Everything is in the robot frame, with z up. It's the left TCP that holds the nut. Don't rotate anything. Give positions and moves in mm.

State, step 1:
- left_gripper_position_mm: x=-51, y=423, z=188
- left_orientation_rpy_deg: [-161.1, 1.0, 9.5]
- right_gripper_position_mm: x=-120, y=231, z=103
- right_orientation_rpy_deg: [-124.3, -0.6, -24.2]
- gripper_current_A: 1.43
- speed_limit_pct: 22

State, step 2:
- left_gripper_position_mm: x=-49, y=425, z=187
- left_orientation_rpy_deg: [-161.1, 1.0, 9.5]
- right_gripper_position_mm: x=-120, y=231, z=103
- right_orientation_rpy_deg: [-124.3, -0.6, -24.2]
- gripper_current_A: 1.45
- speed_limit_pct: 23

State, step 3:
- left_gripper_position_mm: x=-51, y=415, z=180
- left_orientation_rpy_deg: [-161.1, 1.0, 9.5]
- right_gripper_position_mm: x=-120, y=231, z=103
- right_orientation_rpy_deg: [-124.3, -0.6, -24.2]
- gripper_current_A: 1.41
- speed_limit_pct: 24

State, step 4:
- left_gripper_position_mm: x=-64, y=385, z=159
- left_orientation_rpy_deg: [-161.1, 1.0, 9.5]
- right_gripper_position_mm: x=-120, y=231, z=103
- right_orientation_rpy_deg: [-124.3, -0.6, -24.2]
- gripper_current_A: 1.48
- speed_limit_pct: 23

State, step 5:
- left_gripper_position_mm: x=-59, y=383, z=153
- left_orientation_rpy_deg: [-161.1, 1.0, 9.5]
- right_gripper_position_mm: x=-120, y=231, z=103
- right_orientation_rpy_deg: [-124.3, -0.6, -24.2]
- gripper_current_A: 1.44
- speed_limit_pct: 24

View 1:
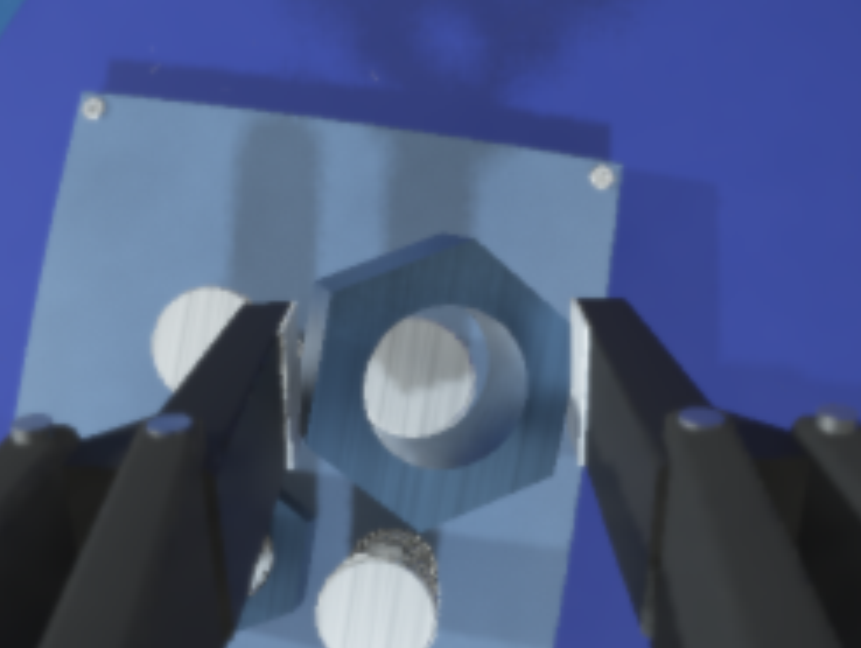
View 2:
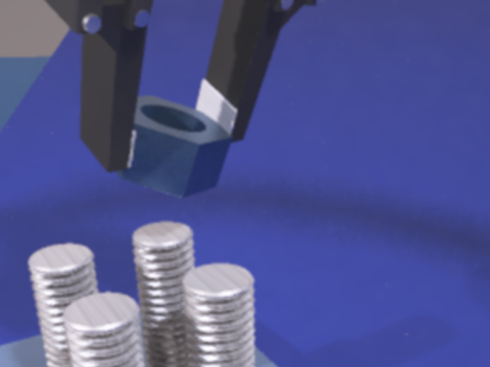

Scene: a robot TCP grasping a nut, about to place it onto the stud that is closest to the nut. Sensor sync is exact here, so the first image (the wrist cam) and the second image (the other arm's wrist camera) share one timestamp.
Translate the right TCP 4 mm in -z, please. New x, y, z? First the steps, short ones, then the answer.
Now at x=-120, y=231, z=103
Move by x=0, y=0, z=-4
x: -120 + 0 = -120
y: 231 + 0 = 231
z: 103 - 4 = 99
So: x=-120, y=231, z=99
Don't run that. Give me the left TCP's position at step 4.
x=-64, y=385, z=159
